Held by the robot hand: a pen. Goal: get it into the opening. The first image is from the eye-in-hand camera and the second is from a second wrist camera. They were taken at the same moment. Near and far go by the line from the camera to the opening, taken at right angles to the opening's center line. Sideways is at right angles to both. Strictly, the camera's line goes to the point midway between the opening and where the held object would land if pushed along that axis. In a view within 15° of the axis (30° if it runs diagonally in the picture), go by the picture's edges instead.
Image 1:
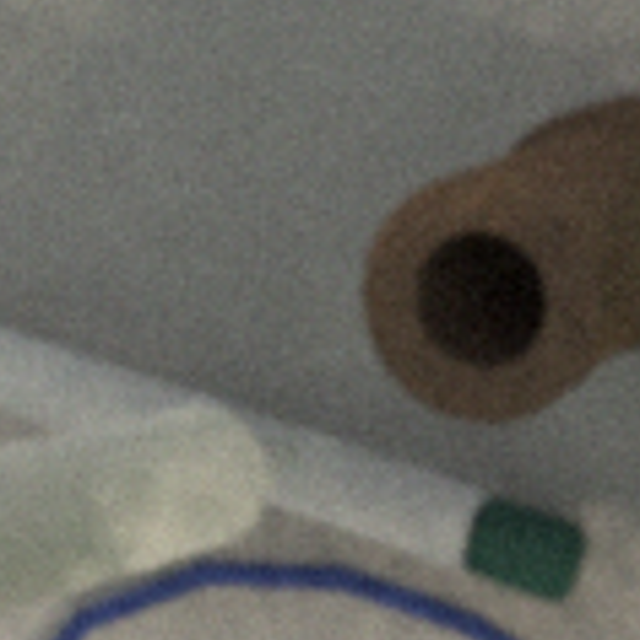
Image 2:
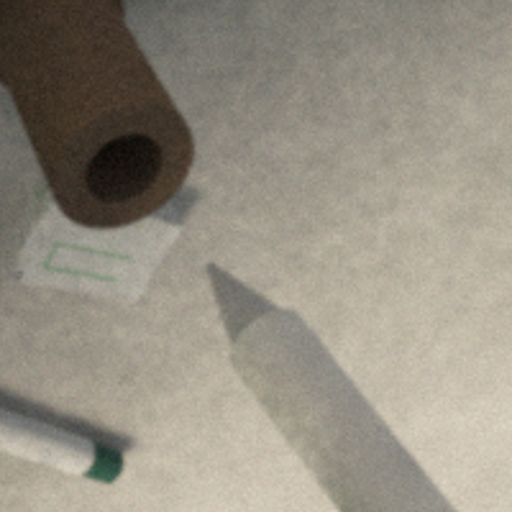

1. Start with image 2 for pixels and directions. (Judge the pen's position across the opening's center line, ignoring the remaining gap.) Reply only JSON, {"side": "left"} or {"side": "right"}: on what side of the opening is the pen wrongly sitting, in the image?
{"side": "right"}
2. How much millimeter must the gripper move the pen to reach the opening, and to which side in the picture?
3 mm to the left
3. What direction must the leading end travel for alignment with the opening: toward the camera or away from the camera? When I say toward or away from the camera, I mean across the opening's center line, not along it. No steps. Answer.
Away
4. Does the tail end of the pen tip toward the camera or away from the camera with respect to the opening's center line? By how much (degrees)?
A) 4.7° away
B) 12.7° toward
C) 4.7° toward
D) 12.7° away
A
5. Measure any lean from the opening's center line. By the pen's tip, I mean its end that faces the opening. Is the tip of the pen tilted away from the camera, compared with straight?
No
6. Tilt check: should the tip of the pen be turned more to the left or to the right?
right
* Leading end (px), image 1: (293, 452)
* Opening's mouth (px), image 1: (480, 300)
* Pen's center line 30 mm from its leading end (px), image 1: (81, 509)
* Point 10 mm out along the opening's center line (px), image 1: (445, 319)
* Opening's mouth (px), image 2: (124, 168)
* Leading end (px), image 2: (209, 265)
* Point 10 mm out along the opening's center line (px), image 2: (145, 208)
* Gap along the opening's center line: 33 mm
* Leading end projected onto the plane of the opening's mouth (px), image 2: (129, 123)
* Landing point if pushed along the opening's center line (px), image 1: (430, 369)
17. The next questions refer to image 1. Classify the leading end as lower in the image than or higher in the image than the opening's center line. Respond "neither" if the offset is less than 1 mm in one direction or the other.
Lower
